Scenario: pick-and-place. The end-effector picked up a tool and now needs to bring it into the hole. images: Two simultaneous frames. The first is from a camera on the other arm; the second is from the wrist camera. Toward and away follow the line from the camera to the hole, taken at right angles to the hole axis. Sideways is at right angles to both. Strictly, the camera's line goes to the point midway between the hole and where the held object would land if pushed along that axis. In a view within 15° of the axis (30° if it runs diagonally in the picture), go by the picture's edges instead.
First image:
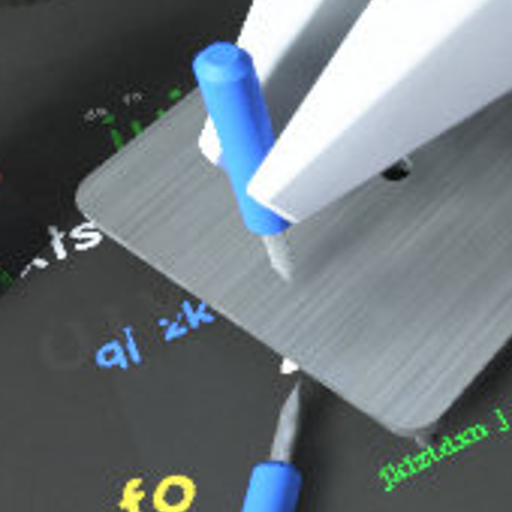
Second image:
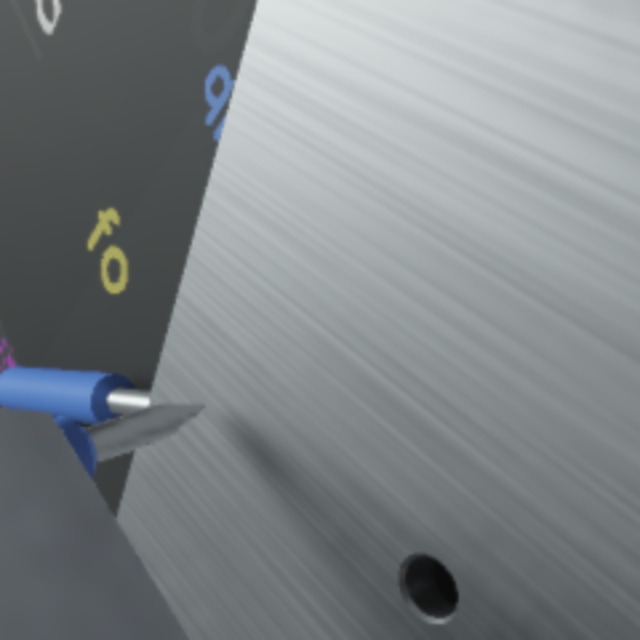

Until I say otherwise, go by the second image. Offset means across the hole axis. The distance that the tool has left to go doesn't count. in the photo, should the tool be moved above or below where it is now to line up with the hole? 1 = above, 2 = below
2
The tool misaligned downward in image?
No
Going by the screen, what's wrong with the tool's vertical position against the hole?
It's high
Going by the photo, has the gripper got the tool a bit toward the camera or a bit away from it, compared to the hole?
A bit away from the camera, 27.5 mm.
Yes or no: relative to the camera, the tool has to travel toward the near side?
Yes
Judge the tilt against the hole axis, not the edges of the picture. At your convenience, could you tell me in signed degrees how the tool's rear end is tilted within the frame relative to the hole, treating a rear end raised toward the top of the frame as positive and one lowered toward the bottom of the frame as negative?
-7°
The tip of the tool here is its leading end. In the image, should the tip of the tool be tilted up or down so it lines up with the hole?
down
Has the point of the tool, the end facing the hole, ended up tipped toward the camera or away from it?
Away from it
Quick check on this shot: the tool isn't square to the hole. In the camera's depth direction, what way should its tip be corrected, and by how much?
Toward the camera, 3°
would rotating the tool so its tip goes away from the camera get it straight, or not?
no
